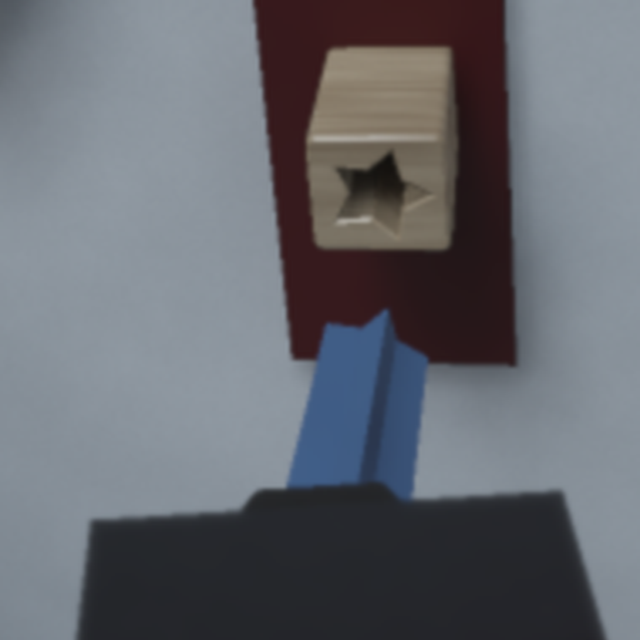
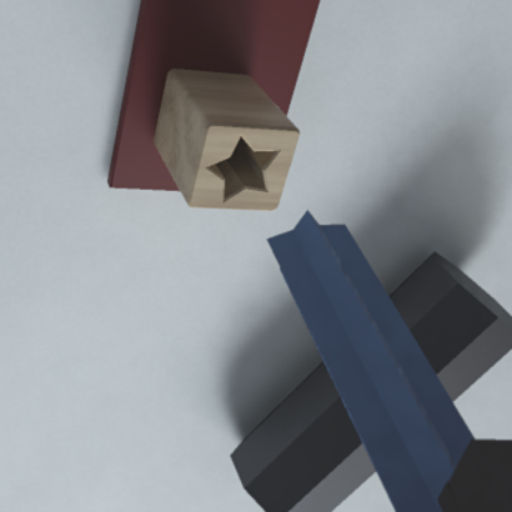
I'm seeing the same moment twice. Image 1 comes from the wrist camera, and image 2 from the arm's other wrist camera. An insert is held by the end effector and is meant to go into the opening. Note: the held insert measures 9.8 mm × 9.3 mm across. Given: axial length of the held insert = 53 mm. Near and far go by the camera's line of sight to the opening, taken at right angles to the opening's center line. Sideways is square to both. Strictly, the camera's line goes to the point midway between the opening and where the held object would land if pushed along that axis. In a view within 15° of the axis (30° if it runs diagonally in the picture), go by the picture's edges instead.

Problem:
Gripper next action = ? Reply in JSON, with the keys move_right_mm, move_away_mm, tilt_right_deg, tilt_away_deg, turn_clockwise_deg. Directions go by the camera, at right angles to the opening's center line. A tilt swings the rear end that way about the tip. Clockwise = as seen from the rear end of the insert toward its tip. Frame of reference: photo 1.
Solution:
{"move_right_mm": -1.6, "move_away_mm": -2.4, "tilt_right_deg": 1, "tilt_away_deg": 8, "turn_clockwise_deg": -1}
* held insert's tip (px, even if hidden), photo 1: (372, 351)
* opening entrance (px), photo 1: (378, 195)
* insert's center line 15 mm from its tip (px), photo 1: (356, 443)
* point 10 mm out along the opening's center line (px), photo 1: (370, 249)
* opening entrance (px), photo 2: (243, 169)
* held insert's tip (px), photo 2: (303, 237)
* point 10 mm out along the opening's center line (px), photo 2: (268, 203)
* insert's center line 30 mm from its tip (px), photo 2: (417, 451)
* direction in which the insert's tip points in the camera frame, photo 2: [-0.15, -0.60, 0.78]
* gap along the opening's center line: 22.8 mm
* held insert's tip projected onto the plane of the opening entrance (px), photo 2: (241, 153)
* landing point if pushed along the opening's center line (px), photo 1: (390, 217)
